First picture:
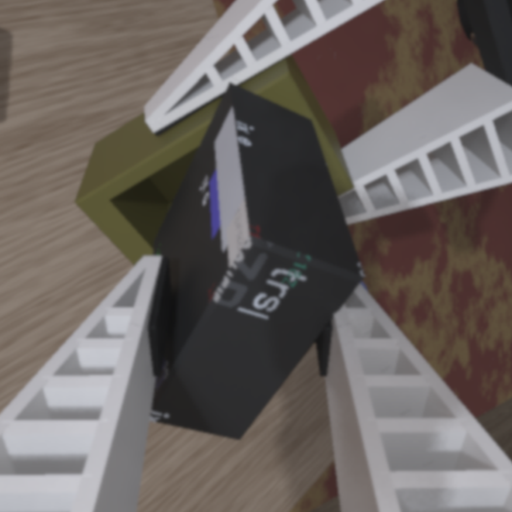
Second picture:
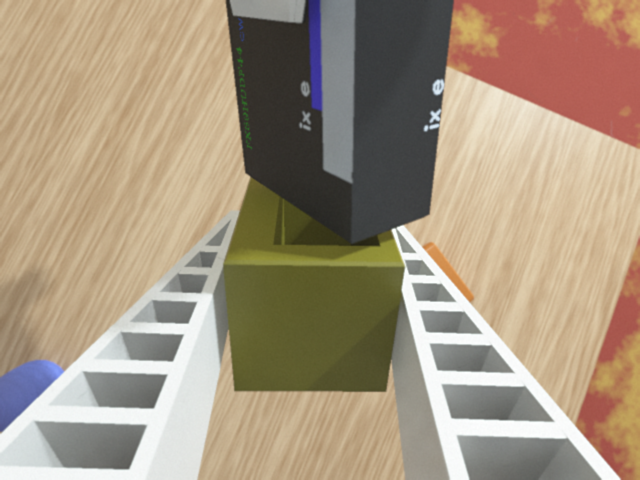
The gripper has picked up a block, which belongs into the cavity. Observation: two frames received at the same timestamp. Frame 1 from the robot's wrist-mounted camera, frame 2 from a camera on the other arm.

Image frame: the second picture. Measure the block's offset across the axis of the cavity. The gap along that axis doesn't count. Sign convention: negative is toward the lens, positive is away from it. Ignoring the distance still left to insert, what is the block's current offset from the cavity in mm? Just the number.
-5

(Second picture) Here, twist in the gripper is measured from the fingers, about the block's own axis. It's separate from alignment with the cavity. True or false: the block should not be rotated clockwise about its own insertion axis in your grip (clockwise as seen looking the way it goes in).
True

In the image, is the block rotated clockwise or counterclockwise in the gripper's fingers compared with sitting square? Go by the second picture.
clockwise

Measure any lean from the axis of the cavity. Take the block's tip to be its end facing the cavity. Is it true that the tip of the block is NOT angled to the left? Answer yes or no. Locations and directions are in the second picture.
yes

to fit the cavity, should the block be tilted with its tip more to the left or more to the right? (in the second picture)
left

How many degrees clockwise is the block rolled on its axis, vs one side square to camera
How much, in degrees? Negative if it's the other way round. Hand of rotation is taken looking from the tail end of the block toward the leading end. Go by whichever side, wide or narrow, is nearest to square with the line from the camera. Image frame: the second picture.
-34.2

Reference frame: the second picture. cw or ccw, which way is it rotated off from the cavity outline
ccw

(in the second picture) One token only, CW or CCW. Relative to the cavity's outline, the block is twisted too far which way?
CCW
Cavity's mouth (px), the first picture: (212, 187)
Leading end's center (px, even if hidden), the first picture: (227, 182)
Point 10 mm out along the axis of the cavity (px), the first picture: (212, 206)
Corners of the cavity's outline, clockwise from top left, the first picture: (108, 200), (272, 102), (316, 174), (162, 259)
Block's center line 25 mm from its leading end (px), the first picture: (233, 237)
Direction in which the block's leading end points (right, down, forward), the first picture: [-0.11, -0.66, 0.74]
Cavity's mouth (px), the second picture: (323, 198)
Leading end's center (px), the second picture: (326, 195)
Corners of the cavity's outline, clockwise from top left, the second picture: (283, 165), (356, 167), (380, 246), (273, 244)
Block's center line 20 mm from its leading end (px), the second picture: (325, 117)
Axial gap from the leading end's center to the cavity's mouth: 3 mm
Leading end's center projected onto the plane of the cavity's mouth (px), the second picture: (326, 206)
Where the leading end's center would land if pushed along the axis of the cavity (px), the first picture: (227, 176)
